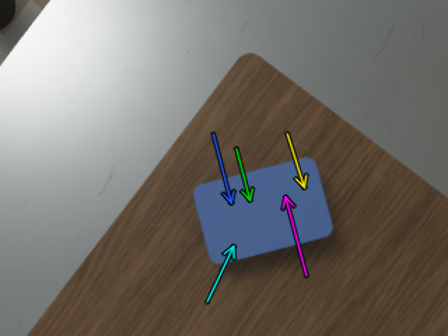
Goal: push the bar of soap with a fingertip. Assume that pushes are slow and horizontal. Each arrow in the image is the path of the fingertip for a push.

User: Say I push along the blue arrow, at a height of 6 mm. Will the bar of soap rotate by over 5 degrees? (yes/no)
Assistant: yes
